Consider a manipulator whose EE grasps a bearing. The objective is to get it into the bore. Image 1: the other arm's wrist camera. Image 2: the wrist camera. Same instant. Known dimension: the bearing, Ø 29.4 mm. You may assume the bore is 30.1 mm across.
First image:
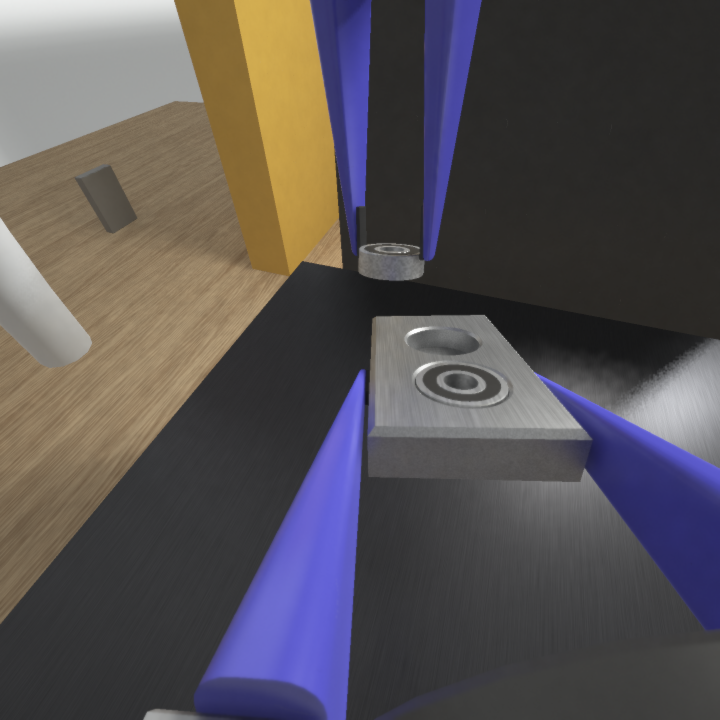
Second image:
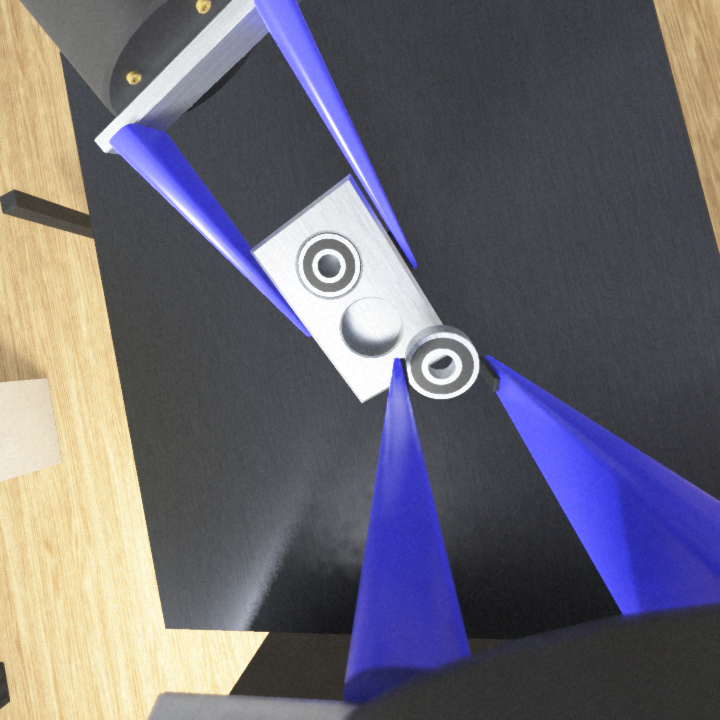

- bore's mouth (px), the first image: [442, 339]
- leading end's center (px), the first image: [390, 271]
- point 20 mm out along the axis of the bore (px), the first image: [445, 293]
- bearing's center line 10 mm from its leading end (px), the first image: [392, 249]
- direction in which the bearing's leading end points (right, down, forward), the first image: [-0.02, 0.89, 0.45]
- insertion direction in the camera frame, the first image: [0.04, 0.91, 0.41]
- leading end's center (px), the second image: [439, 357]
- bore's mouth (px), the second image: [371, 328]
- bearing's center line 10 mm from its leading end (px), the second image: [441, 366]
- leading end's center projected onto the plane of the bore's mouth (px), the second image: [430, 338]
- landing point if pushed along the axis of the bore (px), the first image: [390, 323]
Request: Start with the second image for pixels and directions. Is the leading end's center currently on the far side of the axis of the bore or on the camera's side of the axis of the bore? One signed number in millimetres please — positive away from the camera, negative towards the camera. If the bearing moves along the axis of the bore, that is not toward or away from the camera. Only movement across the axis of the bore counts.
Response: 12
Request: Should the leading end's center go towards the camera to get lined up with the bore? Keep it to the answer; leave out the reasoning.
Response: yes
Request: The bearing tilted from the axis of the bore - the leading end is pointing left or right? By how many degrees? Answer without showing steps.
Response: 4° right
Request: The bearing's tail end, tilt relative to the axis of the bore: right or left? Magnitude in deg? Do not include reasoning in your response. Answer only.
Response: 4° left
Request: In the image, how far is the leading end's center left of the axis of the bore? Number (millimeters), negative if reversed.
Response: -27
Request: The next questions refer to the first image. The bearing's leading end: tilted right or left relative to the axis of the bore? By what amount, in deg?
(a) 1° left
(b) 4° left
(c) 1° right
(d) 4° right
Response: b
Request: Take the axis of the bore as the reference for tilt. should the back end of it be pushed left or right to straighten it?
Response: left
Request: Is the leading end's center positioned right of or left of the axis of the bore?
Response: left
